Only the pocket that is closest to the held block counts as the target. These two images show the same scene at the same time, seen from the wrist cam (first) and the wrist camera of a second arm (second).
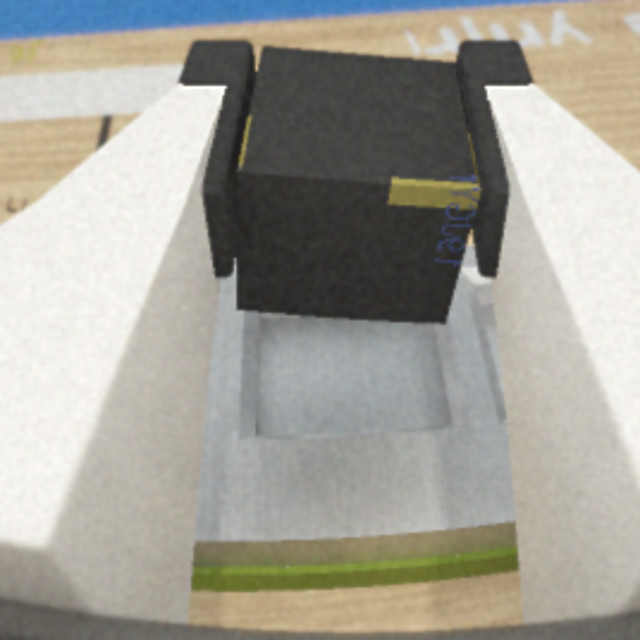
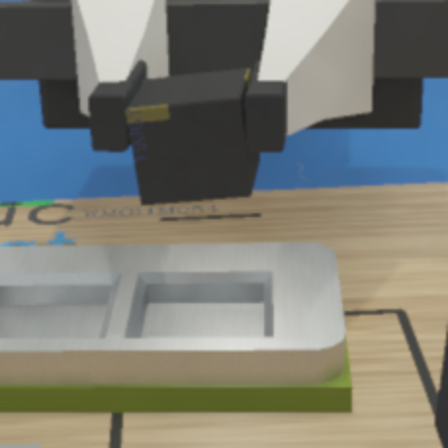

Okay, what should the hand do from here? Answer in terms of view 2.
Tilt the held block's top 5.4° right and 2.5° to the near side, pivoting on its lower end. Turn it 4.2° counterclockwise, as seen from its top. Shift the held block 5.5 mm to the near side. Then push it straight in.
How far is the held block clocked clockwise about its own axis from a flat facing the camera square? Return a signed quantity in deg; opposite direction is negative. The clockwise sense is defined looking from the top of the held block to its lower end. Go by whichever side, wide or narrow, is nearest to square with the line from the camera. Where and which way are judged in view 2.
+9.7
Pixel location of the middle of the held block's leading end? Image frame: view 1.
(342, 248)
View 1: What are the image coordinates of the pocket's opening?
(348, 349)
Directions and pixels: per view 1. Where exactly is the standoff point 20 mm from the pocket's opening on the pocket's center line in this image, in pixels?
(347, 251)
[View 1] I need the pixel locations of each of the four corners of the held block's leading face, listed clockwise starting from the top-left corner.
(256, 179), (430, 192), (445, 326), (236, 312)
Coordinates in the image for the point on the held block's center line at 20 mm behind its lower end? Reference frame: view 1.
(359, 113)
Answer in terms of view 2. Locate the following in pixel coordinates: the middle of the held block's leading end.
(202, 182)
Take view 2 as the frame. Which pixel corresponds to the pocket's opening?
(202, 302)
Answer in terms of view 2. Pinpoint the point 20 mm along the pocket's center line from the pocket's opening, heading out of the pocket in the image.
(198, 218)
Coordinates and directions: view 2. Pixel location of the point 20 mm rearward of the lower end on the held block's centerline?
(190, 90)
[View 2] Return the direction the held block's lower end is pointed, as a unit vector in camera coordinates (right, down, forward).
[0.14, 0.90, 0.42]
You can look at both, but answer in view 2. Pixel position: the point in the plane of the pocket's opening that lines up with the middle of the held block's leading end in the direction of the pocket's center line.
(206, 291)
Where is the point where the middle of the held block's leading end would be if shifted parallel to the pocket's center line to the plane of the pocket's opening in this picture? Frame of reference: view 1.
(345, 378)
